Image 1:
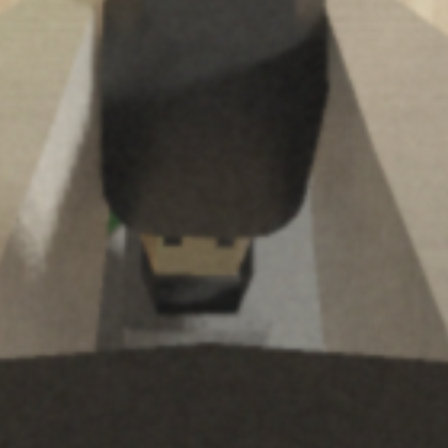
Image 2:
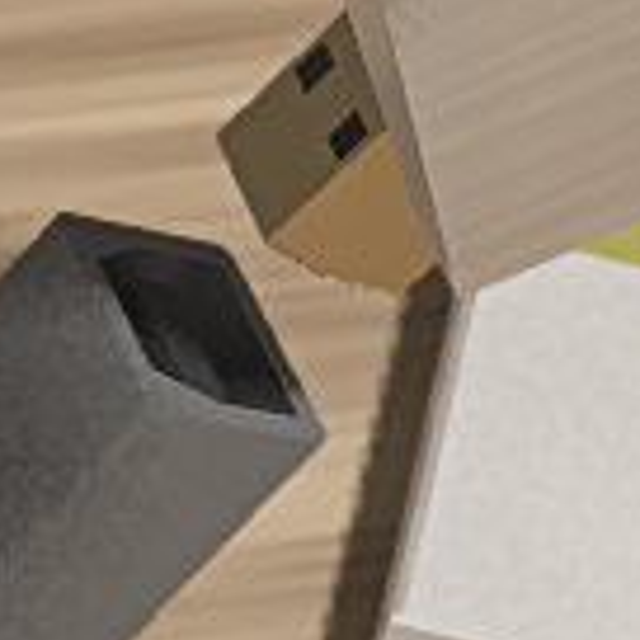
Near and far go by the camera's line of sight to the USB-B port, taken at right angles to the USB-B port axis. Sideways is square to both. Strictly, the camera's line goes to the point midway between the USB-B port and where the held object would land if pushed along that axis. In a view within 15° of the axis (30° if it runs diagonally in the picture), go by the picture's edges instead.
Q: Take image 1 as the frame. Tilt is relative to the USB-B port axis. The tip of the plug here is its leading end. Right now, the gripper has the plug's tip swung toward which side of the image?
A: Left

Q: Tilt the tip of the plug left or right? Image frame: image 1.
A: Right

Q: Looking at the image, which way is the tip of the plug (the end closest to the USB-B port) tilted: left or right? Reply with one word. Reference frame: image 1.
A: left

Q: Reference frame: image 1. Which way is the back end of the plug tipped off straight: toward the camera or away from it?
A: The back end is tipped away from the camera.

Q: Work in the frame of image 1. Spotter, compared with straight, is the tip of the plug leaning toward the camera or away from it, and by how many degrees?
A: Toward the camera, 2°

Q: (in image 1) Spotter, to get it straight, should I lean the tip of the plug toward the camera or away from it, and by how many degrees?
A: Away from the camera, 2°
